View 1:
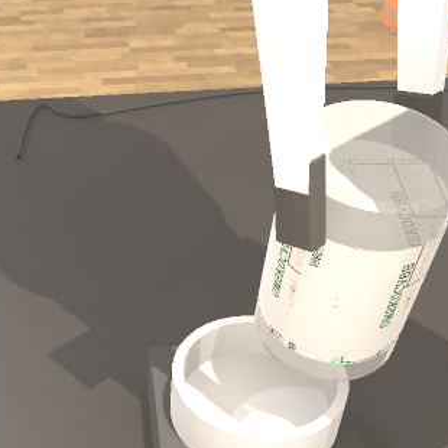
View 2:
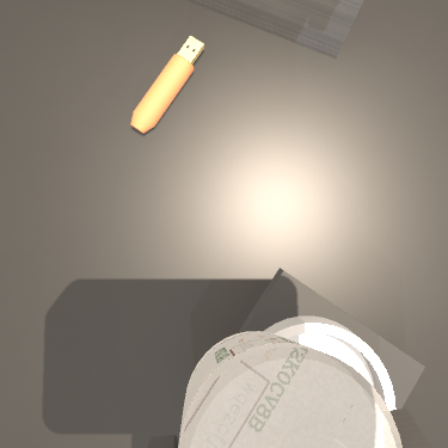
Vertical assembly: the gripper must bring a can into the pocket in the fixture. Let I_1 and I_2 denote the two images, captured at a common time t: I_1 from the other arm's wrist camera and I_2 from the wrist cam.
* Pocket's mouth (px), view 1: [259, 372]
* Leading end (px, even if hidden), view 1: [323, 327]
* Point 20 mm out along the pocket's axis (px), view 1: [267, 329]
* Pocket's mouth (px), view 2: [314, 407]
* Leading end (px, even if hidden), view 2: [253, 403]
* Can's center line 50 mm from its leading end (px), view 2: [275, 441]
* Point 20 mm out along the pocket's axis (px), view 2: [323, 427]
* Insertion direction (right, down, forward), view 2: [-0.01, 0.17, 0.99]
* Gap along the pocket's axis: 12.4 mm
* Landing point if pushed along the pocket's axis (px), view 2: [253, 392]
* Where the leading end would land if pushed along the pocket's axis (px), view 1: [316, 354]

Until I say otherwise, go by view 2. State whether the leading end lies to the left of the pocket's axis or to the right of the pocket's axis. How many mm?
Left, 20.8 mm

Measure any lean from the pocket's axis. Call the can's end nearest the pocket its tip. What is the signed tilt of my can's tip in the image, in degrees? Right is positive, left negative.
-7°

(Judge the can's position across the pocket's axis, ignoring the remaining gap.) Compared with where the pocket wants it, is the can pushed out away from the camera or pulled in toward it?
Pulled in

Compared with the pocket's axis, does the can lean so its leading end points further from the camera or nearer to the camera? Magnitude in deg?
Further, 5°

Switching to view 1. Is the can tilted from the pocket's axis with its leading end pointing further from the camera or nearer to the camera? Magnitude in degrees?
Further, 9°

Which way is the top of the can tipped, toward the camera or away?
toward
